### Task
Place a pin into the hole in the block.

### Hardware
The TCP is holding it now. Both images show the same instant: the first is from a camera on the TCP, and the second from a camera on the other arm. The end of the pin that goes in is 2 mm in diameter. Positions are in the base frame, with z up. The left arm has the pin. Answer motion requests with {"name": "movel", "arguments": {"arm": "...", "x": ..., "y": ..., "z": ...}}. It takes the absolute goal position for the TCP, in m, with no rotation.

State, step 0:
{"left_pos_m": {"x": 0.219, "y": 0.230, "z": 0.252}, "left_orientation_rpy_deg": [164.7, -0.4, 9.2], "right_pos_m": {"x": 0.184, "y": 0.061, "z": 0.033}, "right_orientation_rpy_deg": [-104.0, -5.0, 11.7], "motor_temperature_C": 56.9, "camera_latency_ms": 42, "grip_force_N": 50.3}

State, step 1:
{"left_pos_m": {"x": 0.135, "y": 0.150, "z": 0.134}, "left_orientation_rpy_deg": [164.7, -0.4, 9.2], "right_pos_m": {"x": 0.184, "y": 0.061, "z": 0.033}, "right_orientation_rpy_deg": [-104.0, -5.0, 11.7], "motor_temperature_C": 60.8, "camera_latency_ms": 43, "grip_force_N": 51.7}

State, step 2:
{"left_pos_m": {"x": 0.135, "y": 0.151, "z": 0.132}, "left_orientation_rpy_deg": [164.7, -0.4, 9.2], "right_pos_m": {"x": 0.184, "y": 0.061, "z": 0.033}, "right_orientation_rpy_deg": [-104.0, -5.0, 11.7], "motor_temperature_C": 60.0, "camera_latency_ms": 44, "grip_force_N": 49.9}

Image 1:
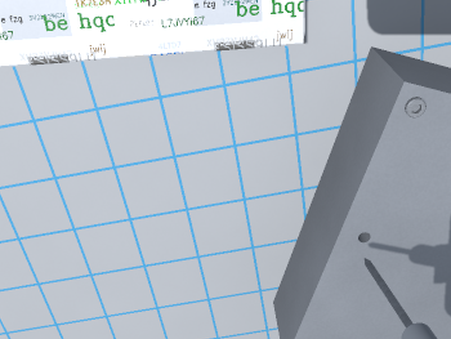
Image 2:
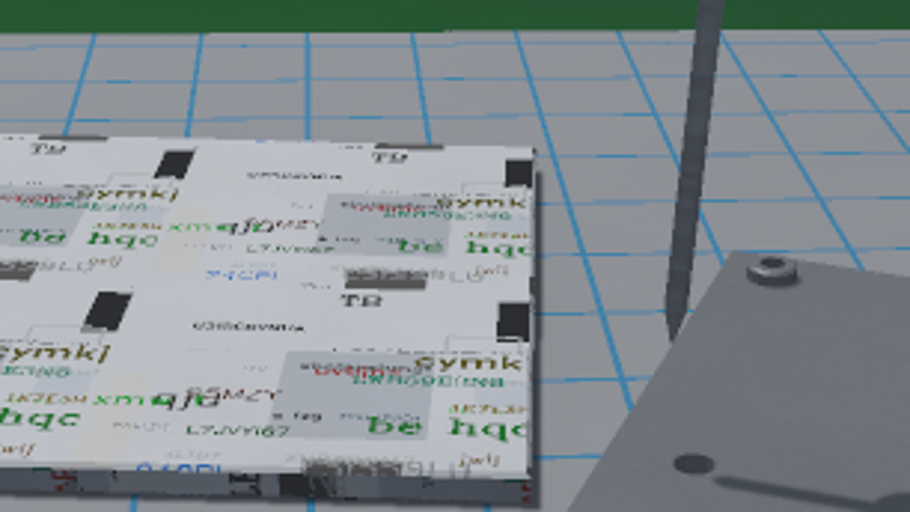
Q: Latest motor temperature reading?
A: 60.0 C
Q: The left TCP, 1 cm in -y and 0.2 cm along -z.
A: {"name": "movel", "arguments": {"arm": "left", "x": 0.135, "y": 0.141, "z": 0.130}}
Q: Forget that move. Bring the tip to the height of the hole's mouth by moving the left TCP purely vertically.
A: {"name": "movel", "arguments": {"arm": "left", "x": 0.135, "y": 0.151, "z": 0.121}}
